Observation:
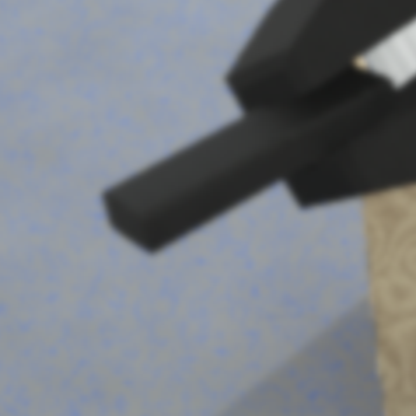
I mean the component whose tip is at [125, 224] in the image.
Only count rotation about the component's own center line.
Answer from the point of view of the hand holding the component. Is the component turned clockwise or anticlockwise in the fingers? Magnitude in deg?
29 degrees anticlockwise

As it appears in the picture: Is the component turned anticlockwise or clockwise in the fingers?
clockwise

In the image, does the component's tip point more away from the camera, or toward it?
toward
